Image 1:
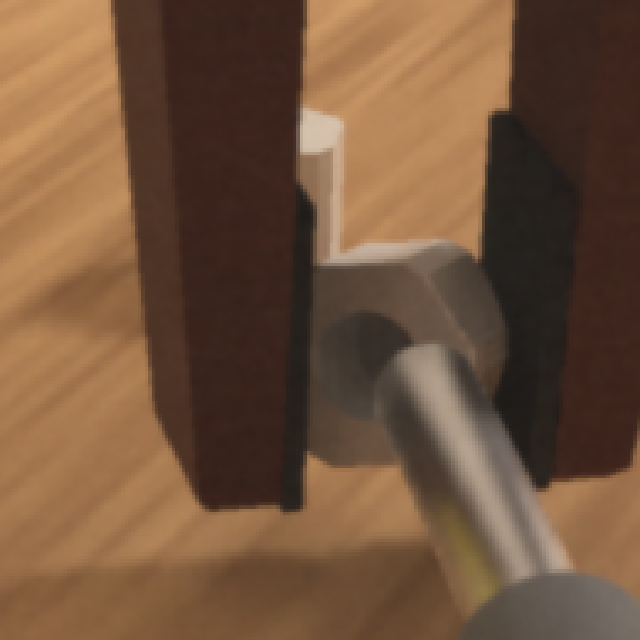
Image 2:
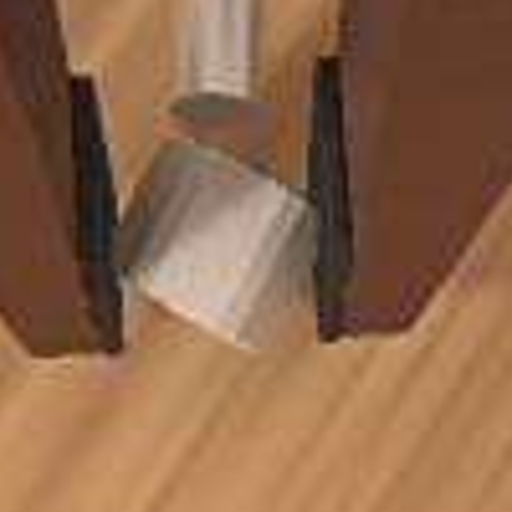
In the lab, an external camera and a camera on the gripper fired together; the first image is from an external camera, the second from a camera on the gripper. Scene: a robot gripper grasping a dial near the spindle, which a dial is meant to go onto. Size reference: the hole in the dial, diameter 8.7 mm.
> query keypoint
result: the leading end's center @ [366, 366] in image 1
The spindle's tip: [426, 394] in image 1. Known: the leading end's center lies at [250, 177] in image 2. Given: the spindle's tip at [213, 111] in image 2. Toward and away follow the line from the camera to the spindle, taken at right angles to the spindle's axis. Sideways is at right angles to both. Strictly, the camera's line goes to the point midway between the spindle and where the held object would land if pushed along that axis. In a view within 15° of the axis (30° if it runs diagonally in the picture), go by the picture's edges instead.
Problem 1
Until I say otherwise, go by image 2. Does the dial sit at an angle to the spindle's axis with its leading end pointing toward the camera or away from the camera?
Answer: Toward
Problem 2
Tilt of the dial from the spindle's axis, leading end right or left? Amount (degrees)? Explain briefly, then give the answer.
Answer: Leading end at [250, 177]
10 mm back along its center line: [199, 274]
If it were straight, that would be at [246, 281]
The difference has a component of 47.7 px left
At about 10.87 px/mm, that's 47.7 / 10.87 = 4.4 mm
Its tail end leans asin(4.4 / 10) = 26° that way, so its leading end points right
Final answer: Right, 26°
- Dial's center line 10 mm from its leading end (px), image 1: [401, 346]
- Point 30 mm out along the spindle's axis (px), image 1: [361, 255]
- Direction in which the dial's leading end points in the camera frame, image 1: [-0.30, 0.27, -0.91]
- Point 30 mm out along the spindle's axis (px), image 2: [201, 426]
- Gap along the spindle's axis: 6.3 mm
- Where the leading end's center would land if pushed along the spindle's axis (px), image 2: [252, 113]
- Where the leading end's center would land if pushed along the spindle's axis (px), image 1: [380, 398]
